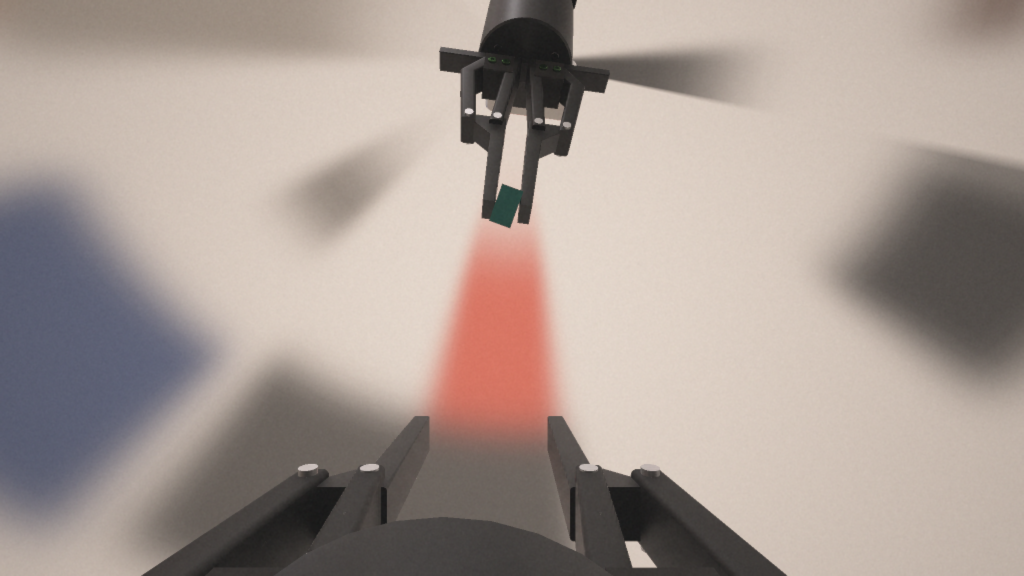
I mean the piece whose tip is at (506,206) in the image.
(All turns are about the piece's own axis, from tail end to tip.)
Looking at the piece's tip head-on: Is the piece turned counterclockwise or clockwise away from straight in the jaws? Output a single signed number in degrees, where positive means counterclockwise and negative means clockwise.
-12
